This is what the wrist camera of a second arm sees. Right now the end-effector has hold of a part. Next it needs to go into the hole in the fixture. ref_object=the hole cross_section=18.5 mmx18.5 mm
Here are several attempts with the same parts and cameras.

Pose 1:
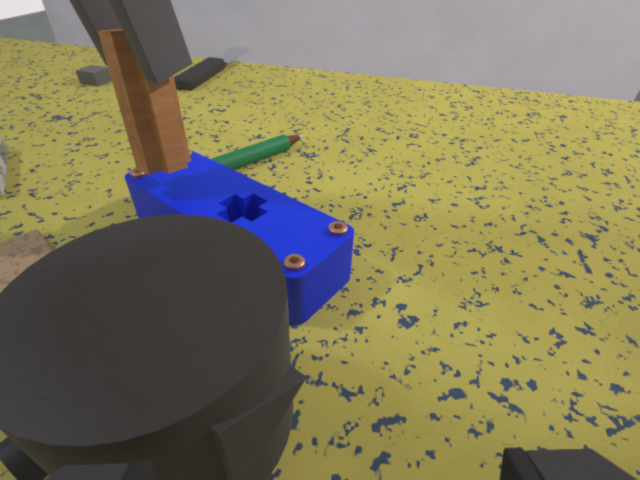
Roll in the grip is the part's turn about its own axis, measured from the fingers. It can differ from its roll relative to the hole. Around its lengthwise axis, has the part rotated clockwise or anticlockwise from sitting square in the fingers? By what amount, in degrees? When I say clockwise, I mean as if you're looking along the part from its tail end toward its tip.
0°
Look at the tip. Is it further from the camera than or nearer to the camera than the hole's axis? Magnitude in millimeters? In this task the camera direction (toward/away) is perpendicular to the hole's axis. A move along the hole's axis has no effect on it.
further, 22.3 mm
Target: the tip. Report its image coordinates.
[164, 165]
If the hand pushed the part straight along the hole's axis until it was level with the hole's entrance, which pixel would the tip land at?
[170, 187]
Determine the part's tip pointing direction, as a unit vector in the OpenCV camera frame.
[0.03, 0.86, 0.51]
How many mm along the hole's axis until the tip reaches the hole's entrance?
9.8 mm

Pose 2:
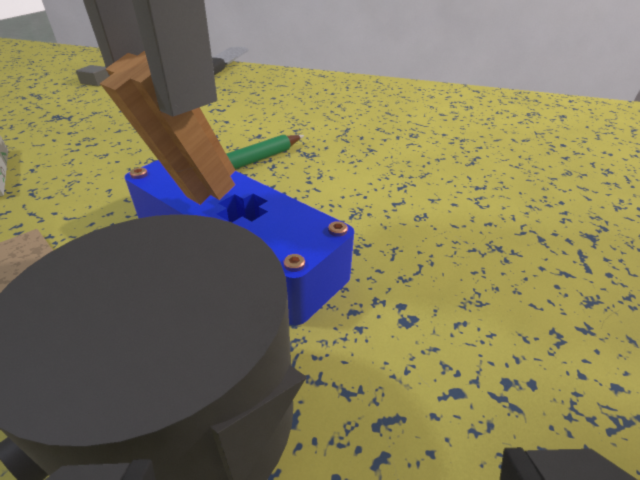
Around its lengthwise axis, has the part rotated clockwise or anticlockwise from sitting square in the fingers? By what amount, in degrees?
0°
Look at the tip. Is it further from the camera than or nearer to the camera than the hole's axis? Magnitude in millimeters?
further, 3.3 mm
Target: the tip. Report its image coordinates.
[211, 183]
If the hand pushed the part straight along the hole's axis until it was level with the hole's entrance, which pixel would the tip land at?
[215, 205]
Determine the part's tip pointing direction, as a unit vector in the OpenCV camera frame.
[0.22, 0.56, 0.80]
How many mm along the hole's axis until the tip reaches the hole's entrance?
9.6 mm

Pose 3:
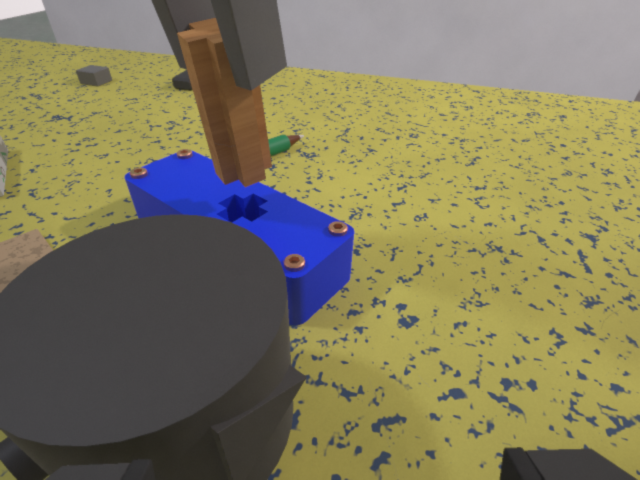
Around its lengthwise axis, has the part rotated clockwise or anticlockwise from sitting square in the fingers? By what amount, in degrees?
clockwise, 18°
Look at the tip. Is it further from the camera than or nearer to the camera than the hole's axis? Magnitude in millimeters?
further, 0.9 mm
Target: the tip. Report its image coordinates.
[244, 170]
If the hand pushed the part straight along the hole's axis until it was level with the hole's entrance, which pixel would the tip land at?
[248, 205]
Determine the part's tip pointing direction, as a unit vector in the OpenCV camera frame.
[0.02, 0.68, 0.73]
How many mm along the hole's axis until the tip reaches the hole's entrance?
15.0 mm

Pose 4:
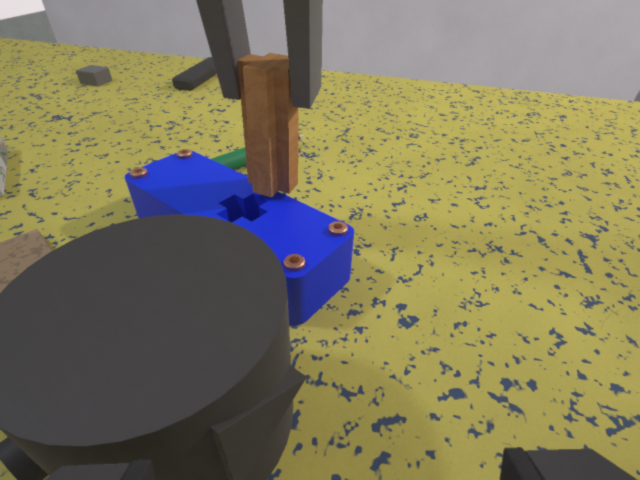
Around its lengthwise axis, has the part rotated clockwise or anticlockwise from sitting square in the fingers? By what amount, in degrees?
clockwise, 7°
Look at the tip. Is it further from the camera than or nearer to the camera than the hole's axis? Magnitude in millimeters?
further, 11.9 mm
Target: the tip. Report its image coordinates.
[273, 183]
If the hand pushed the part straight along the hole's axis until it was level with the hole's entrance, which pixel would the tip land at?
[273, 188]
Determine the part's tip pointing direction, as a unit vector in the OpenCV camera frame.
[-0.05, 0.76, 0.65]
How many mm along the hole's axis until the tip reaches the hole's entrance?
2.4 mm
